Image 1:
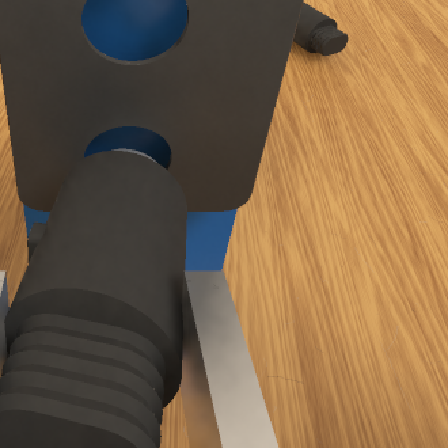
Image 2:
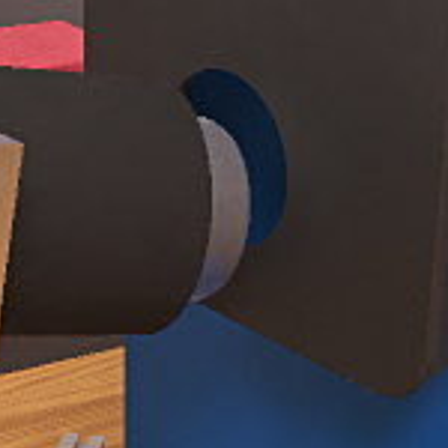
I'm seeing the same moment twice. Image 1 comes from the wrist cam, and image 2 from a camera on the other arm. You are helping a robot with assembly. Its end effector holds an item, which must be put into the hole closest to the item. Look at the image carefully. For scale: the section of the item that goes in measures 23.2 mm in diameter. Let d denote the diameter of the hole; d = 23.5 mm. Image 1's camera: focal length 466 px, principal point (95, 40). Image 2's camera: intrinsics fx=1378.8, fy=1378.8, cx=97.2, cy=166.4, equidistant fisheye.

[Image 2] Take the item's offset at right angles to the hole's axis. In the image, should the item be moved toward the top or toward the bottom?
Top
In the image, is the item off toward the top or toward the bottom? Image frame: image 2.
Bottom
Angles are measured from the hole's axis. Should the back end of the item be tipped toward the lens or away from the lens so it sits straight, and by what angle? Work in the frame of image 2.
Toward the lens, 6°
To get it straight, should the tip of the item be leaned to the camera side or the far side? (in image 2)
Lean it 6° to the far side.
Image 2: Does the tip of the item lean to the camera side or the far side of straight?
It leans to the camera side, by 6°.
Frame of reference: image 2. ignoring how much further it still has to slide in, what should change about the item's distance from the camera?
make it closer
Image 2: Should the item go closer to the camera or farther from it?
Closer
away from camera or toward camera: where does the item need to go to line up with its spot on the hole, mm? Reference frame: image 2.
toward camera, 2.7 mm
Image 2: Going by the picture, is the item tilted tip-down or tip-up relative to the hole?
tip-down
